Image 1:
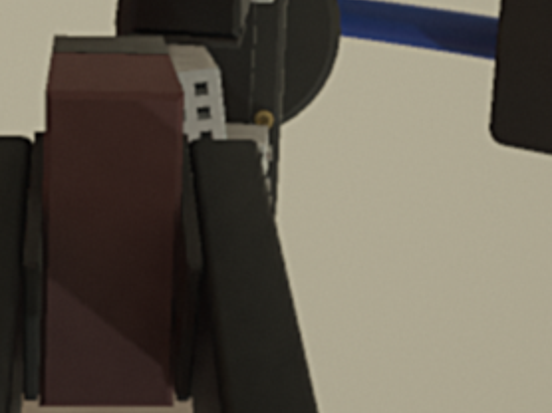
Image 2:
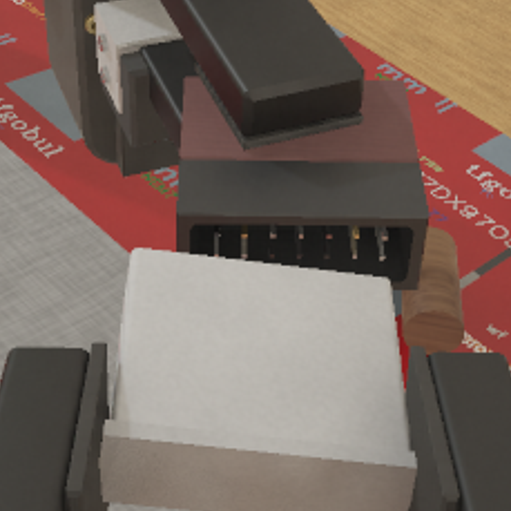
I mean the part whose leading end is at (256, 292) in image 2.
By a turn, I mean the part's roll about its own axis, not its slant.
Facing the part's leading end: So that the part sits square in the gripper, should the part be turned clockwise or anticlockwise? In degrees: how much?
clockwise, 8.1°
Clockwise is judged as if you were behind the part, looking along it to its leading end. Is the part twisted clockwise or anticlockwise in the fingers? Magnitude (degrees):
clockwise, 8.1°
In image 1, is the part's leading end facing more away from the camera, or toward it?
toward
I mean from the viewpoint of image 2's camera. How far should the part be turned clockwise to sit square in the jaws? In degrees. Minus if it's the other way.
-8.1
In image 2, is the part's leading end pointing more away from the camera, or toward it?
away
